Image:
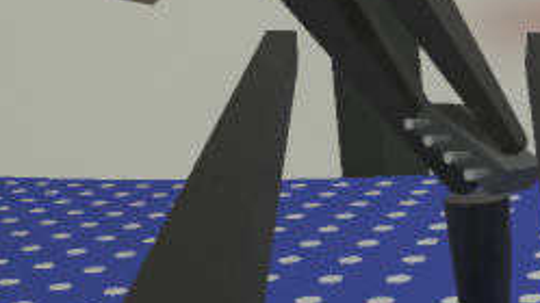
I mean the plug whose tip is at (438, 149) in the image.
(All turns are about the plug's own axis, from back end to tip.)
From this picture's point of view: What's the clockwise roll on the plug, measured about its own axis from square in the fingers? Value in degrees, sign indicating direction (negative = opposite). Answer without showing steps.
-15
